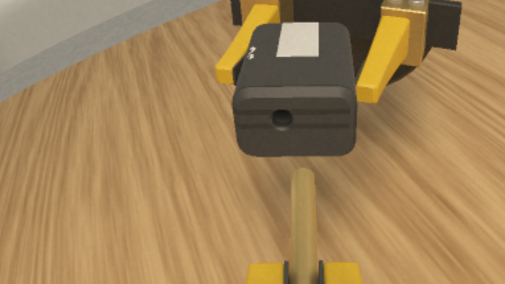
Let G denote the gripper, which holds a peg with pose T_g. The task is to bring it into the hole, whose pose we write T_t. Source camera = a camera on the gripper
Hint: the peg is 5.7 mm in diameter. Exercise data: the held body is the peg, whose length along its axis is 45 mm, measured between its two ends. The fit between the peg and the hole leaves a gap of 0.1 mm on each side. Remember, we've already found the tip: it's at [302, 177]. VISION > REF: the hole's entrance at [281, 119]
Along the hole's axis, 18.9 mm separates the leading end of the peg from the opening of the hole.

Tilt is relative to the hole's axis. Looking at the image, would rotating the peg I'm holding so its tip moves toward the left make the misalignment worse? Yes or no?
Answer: Yes

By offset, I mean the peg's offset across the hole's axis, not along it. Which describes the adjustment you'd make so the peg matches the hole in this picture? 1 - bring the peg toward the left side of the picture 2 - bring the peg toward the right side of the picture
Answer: 1

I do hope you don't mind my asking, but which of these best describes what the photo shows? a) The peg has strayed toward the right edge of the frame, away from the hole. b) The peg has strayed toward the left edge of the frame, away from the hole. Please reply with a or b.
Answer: a

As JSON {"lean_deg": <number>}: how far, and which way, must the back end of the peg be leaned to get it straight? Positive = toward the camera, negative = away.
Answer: {"lean_deg": -3}

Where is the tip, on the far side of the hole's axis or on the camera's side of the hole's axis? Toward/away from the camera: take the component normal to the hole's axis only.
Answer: Far side

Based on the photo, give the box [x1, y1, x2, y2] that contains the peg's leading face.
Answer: [291, 167, 314, 186]

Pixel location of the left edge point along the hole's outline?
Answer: [270, 118]

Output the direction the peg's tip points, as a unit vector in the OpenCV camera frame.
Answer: [0.01, -0.61, 0.79]

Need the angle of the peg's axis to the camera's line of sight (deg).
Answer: 39°

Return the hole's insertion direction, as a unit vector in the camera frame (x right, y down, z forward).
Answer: [0.05, -0.65, 0.76]

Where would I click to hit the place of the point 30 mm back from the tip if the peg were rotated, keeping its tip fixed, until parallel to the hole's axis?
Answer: [297, 277]

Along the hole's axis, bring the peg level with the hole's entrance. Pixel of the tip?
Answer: [305, 131]
